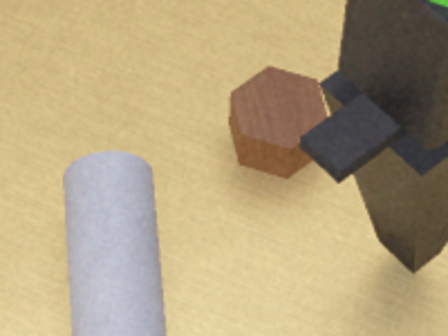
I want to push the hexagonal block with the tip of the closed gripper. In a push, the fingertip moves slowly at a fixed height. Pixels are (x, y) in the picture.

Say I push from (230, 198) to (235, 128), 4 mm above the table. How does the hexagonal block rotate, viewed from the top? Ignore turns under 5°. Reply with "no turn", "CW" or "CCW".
CW
